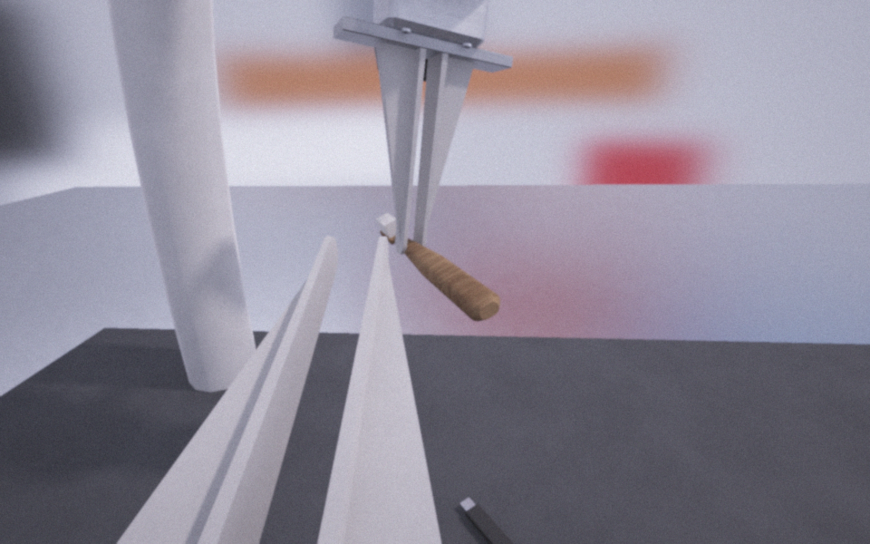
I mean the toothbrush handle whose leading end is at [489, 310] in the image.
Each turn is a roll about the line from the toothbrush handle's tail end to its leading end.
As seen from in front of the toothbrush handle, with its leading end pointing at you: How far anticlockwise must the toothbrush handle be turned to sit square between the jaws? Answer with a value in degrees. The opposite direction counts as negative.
-30
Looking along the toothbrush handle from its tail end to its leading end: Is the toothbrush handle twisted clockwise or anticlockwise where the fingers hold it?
Clockwise
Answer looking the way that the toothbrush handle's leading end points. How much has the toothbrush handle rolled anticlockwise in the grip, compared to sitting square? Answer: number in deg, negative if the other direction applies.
-30
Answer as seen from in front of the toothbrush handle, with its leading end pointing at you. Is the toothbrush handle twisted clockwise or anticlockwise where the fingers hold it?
Anticlockwise
